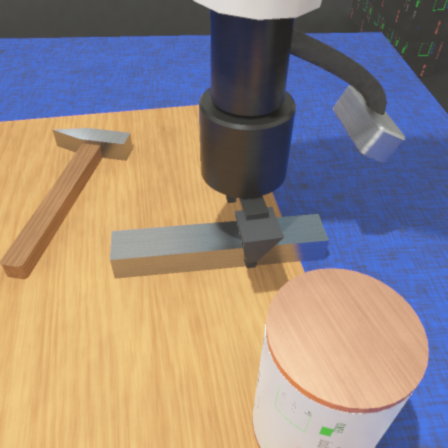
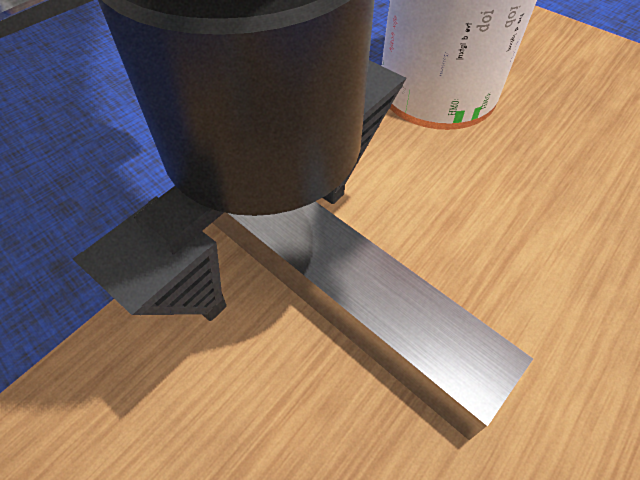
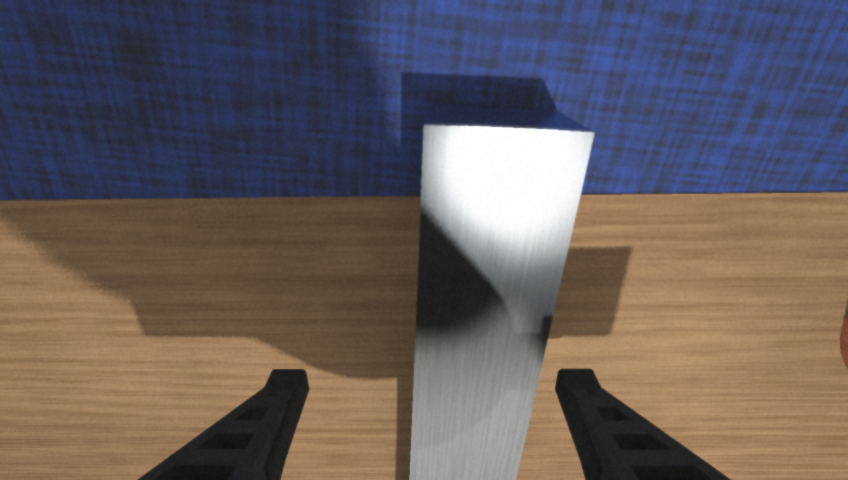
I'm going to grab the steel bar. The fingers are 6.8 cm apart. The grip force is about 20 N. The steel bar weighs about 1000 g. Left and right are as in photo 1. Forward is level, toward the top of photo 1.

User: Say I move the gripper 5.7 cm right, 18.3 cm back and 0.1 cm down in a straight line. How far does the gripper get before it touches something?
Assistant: About 3.0 cm
